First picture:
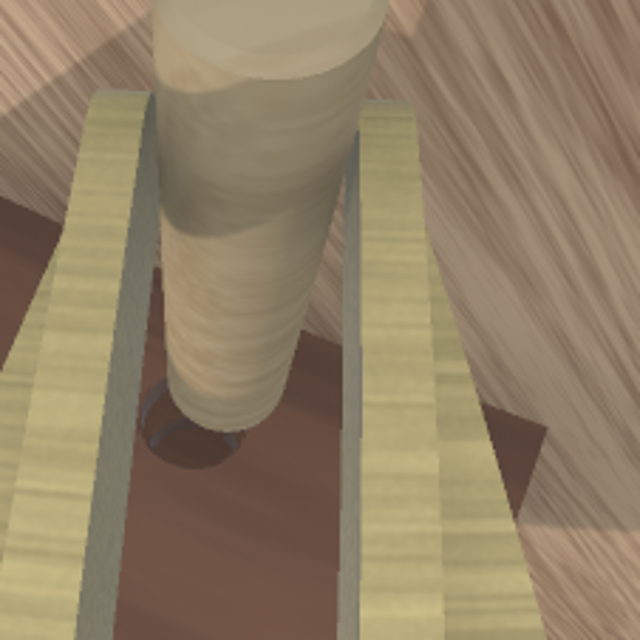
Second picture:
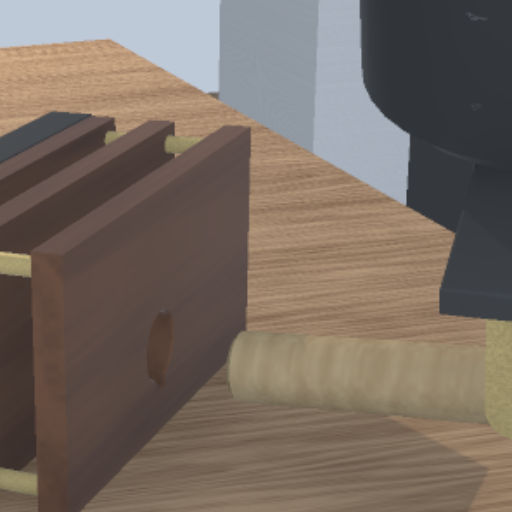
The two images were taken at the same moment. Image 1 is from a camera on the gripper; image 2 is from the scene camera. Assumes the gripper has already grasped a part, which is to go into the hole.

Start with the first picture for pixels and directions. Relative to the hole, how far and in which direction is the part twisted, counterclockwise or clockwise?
It's twisted 48° counterclockwise.

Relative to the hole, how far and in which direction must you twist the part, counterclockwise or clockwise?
Twist it 48° clockwise.

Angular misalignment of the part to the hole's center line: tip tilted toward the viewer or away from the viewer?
Away

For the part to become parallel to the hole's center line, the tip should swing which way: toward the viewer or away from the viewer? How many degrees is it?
Toward, 5°

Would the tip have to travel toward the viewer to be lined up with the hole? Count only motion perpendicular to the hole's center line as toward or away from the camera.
No

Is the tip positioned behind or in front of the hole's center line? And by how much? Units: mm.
In front, 1.8 mm
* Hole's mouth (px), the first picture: (193,416)
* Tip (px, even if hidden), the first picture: (226,377)
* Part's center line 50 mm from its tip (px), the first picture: (241,242)
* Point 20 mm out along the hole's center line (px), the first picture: (194,372)
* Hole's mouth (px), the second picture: (160,346)
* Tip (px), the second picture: (238,365)
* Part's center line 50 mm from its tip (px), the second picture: (439,381)
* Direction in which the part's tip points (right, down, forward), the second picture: [-0.85, -0.07, 0.52]
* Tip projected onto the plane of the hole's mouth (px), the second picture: (153,353)
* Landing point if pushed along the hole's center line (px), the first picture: (221,428)

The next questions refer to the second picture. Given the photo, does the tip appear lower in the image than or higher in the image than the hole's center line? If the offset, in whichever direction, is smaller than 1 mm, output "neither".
Lower

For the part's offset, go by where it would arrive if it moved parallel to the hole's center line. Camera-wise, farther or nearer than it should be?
Nearer

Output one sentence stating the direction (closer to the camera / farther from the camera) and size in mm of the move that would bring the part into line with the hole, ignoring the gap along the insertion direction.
Move it 4.8 mm farther from the camera.
